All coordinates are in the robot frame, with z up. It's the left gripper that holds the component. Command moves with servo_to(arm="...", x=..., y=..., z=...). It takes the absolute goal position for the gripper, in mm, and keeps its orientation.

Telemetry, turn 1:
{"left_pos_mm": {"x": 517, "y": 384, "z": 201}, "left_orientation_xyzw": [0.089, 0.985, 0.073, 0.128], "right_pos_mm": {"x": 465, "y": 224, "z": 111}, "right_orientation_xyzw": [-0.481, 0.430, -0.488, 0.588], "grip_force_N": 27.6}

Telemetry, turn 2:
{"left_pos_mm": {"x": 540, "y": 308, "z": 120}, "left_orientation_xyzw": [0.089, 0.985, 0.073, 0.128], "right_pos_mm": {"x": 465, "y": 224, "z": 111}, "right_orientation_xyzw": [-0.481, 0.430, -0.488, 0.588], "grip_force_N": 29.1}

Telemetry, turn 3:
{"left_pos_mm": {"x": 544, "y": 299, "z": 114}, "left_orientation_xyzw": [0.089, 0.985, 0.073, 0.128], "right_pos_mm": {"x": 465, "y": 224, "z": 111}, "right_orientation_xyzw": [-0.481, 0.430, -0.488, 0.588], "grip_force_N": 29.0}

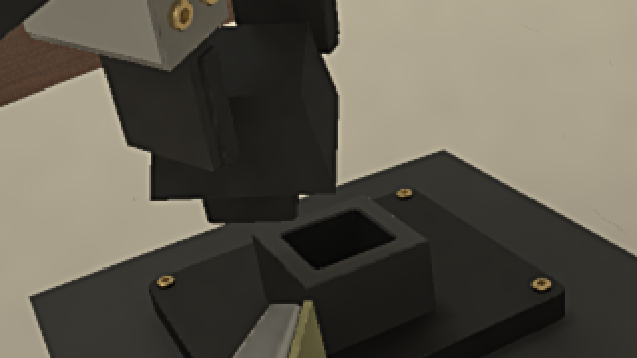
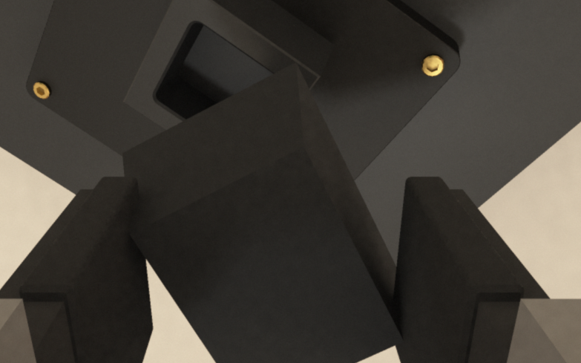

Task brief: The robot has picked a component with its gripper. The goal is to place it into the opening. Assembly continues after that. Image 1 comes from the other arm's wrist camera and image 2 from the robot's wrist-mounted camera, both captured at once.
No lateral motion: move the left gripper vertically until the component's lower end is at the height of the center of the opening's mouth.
servo_to(arm="left", x=544, y=299, z=94)

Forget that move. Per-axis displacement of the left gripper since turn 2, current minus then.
{"x": 4, "y": -9, "z": -6}

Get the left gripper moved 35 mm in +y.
servo_to(arm="left", x=544, y=334, z=114)
